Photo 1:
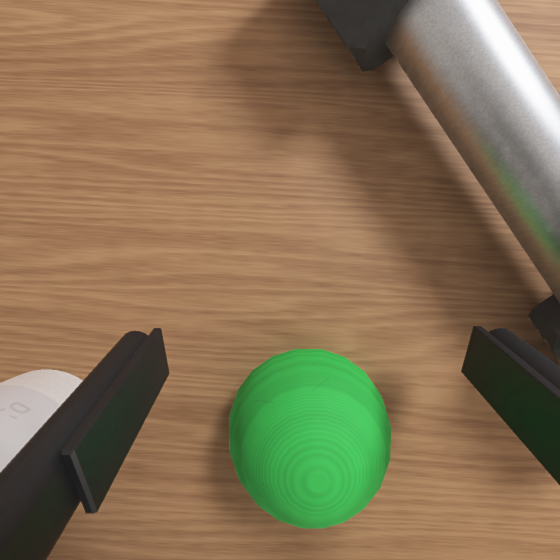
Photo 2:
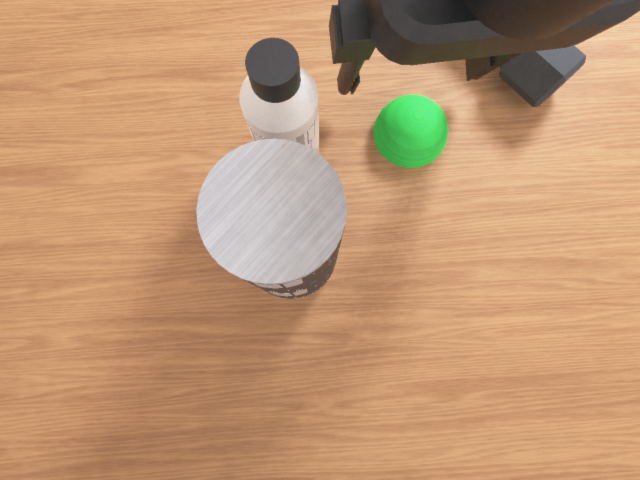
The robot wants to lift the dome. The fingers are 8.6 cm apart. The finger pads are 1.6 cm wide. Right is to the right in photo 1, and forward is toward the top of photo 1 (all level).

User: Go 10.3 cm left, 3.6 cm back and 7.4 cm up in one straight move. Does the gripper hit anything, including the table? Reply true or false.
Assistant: true
